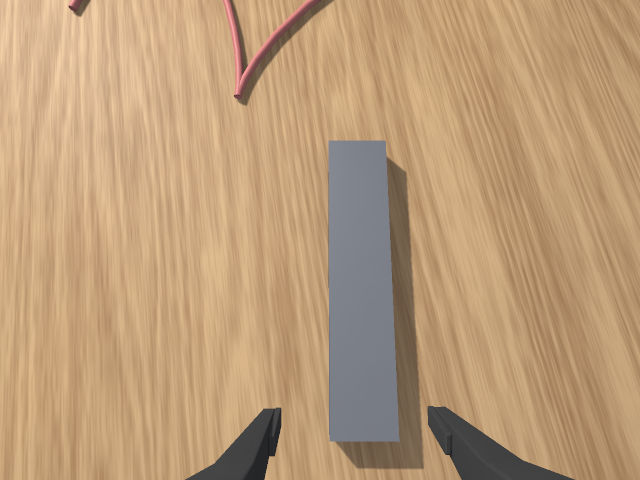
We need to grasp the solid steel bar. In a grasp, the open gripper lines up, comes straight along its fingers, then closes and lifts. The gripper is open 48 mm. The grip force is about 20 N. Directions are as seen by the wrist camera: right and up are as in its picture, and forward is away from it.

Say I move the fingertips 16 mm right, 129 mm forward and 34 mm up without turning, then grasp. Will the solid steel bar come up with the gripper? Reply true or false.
true

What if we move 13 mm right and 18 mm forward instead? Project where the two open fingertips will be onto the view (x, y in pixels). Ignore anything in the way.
(321, 394) and (449, 393)

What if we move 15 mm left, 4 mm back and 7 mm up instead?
(233, 401) and (383, 399)

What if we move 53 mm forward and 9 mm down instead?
(292, 383) and (395, 382)

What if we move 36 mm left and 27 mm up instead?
(172, 335) and (318, 333)

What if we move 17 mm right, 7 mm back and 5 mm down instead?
(335, 442) and (489, 440)
